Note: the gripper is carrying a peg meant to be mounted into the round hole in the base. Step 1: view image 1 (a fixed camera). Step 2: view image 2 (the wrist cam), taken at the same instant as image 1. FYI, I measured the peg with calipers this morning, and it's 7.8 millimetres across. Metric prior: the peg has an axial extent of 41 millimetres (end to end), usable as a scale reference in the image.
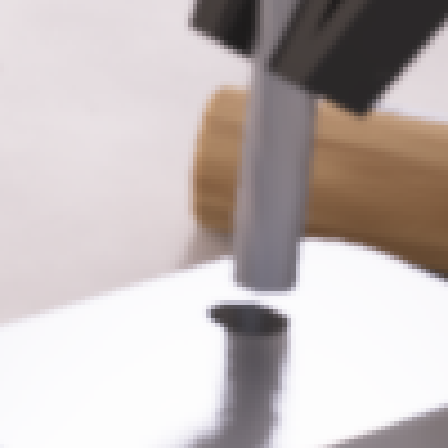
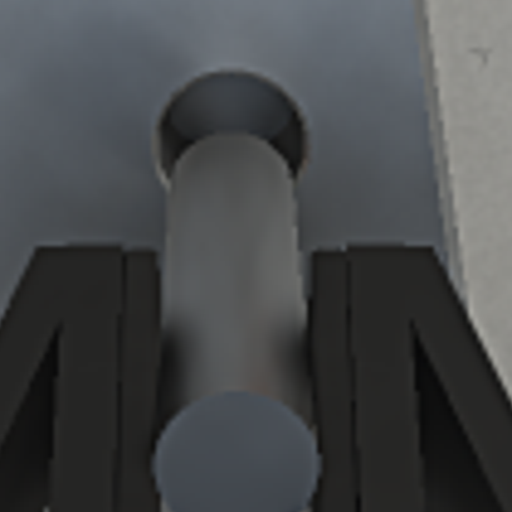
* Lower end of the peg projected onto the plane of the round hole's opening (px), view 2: (230, 170)
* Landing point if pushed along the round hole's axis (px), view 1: (260, 315)
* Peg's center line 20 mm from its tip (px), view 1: (281, 118)
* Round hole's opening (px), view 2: (231, 146)
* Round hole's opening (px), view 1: (248, 317)
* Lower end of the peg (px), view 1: (263, 282)
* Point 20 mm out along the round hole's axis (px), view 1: (265, 153)
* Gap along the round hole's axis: 4.0 mm
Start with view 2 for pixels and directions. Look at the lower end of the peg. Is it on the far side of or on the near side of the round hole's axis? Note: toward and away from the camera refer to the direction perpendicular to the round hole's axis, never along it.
Far side
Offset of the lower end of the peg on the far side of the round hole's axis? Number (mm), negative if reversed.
1.7
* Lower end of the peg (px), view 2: (231, 190)
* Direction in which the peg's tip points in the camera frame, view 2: [0.00, -0.38, 0.93]
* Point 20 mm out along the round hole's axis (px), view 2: (233, 251)
